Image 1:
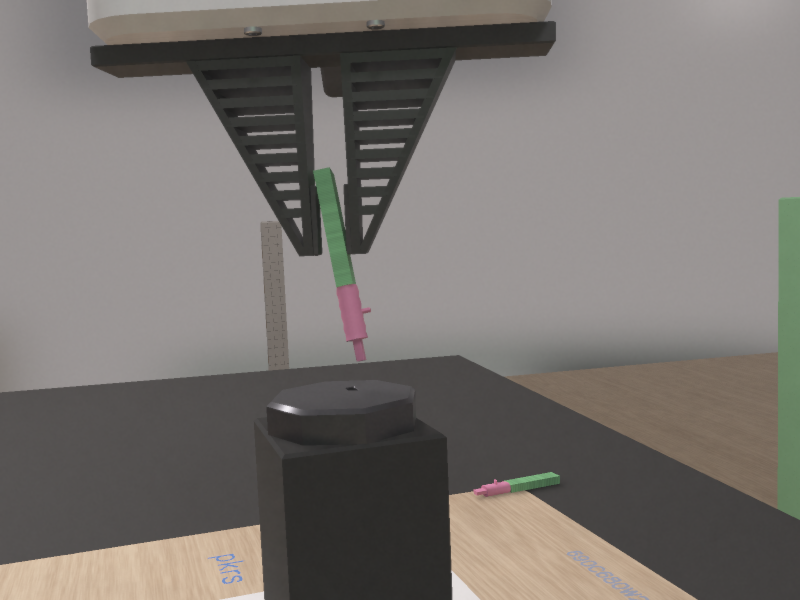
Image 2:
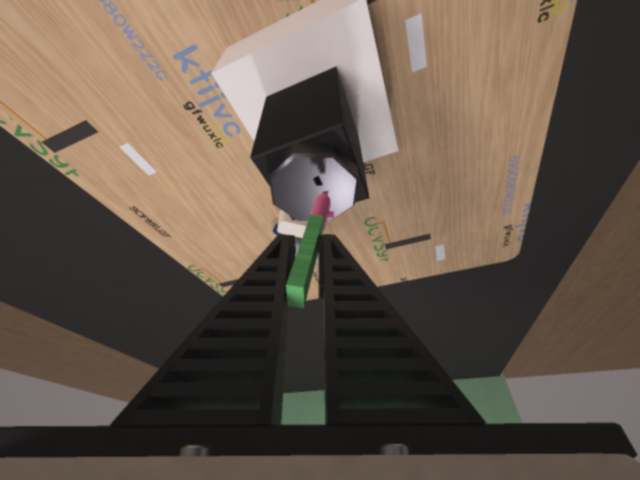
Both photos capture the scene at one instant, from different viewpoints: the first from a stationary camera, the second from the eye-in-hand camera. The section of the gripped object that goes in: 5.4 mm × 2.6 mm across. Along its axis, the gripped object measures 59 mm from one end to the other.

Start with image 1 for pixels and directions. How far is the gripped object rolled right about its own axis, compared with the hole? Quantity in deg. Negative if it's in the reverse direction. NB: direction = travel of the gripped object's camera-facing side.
-22
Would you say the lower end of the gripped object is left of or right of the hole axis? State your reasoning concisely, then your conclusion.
Tip at (361,360), hole at (351,388)
Gap along the axis ≈ 8.7 mm
Pushed straight in, it lands at (362,389)
Its miss has a component of 10.7 px right
Scale that way ≈ 3.3 px/mm
Offset = 10.7 / 3.3 = 3.2 mm
Answer: Right
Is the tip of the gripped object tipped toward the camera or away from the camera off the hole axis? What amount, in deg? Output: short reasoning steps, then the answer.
If it were straight, the gripped object would be seen about 80° from end-on
It's seen about 92° from end-on
Its tail end leans 92 - 80 = 12° away from the camera, so its tip points toward the camera
Answer: 12 degrees toward
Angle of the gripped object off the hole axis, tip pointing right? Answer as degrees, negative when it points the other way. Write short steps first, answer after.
Tip at (361,360)
50 mm back along its center line: (329,201)
If it were straight, that would be at (353,194)
The difference has a component of 24.8 px left
At about 3.32 px/mm, that's 24.8 / 3.32 = 7.5 mm
Its tail end leans asin(7.5 / 50) = 9° that way, so its tip points right
Answer: 9
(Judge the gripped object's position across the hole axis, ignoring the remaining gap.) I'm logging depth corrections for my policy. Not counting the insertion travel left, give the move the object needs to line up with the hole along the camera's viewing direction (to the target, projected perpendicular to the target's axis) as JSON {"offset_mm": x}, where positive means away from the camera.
{"offset_mm": 1.4}
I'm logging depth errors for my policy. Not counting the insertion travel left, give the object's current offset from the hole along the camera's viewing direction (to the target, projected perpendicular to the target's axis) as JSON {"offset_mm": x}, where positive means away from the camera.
{"offset_mm": -1.4}
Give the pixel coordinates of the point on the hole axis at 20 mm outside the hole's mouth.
(348,323)
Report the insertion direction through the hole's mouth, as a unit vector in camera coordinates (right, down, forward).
[0.04, 0.99, 0.10]
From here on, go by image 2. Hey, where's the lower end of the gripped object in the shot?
(325,195)
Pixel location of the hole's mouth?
(317,181)
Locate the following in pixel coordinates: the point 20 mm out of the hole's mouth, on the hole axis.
(317,211)
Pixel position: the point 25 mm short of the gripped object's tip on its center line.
(315,228)
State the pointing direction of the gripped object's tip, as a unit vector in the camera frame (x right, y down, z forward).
[0.16, -0.62, 0.76]
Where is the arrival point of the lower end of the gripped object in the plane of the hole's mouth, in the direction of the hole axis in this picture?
(325,183)
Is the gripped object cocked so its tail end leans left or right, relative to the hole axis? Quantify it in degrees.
10 degrees left
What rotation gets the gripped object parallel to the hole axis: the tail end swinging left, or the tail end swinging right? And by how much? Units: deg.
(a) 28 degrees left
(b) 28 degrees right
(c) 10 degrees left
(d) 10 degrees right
d
